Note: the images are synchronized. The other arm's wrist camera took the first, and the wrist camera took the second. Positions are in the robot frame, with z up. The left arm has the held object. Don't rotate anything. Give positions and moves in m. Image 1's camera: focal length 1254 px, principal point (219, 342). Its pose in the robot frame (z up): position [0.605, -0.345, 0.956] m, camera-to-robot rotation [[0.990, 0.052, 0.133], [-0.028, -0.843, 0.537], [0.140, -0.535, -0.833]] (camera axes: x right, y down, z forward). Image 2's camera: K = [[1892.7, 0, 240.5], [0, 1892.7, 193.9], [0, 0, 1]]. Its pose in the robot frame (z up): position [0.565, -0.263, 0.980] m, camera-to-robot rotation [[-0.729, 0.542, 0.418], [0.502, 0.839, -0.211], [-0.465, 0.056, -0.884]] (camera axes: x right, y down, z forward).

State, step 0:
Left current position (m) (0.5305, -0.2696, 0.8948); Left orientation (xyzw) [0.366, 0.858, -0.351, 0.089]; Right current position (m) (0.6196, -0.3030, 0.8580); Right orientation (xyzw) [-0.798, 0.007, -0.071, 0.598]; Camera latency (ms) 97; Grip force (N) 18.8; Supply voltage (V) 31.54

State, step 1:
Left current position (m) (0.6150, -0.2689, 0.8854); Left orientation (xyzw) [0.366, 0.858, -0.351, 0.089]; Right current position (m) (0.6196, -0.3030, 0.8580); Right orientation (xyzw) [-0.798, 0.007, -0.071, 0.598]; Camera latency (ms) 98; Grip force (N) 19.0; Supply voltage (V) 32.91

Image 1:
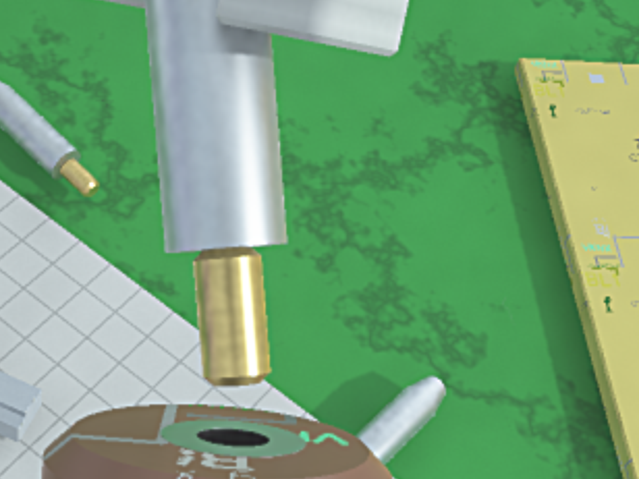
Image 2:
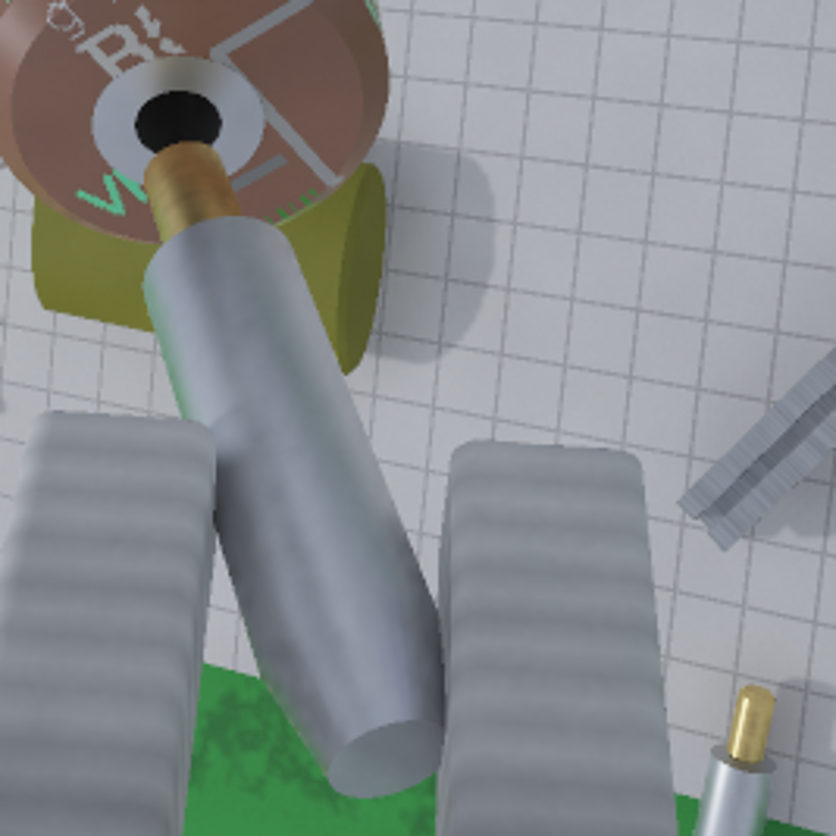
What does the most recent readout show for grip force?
19.0 N
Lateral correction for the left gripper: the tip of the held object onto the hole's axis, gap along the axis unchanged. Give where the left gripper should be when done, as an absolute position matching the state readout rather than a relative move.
(0.6150, -0.2689, 0.8854)
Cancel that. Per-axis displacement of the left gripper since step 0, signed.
(0.0845, 0.0007, -0.0094)
